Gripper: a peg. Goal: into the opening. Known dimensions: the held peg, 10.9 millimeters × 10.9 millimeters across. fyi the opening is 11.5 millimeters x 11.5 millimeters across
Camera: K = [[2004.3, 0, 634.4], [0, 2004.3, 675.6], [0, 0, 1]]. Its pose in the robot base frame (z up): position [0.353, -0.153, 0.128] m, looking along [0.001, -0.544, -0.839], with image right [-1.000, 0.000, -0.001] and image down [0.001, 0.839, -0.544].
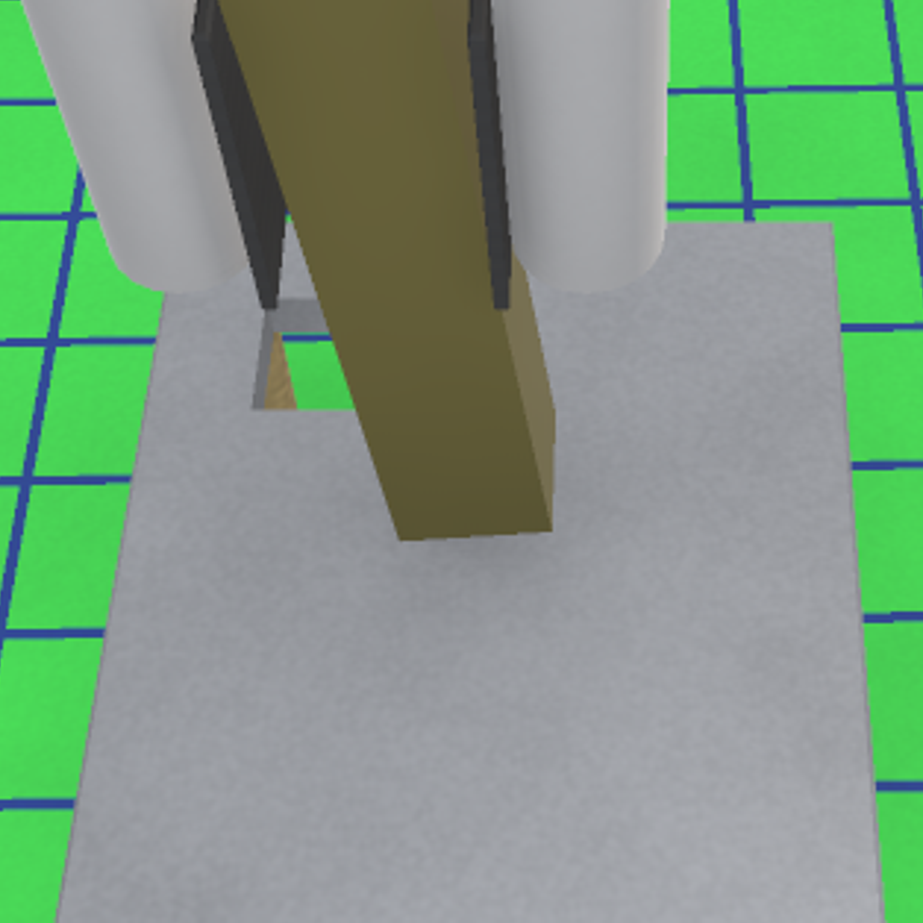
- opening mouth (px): (332, 353)

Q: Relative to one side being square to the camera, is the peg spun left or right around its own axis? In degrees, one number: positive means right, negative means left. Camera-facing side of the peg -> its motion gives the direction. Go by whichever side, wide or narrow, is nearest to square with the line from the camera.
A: -14.1
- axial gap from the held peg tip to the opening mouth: 3 mm
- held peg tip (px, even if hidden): (480, 482)
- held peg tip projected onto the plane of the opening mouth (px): (483, 508)
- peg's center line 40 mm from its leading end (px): (359, 32)

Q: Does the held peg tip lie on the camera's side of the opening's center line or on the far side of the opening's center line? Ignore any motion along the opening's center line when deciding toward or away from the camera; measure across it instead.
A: camera's side

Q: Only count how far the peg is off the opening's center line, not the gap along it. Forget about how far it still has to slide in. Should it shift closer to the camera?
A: No
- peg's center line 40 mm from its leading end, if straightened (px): (433, 31)

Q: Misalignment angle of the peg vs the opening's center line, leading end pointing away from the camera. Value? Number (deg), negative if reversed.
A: -1.3
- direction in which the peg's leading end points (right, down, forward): [0.10, 0.55, 0.83]

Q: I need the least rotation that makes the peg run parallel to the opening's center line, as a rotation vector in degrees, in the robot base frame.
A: [0, -6, 0]
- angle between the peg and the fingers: 8.0°

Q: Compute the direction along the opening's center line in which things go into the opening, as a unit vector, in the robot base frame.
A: [0.00, 0.00, -1.00]
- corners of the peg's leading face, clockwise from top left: (418, 435), (547, 426), (544, 530), (410, 539)

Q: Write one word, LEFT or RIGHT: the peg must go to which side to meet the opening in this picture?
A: LEFT

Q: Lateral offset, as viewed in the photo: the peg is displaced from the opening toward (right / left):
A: Right

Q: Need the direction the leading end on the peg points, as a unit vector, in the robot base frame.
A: [-0.10, 0.01, -0.99]

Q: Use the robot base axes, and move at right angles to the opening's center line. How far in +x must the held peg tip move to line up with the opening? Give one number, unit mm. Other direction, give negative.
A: 12

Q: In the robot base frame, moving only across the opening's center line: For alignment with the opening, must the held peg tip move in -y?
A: yes
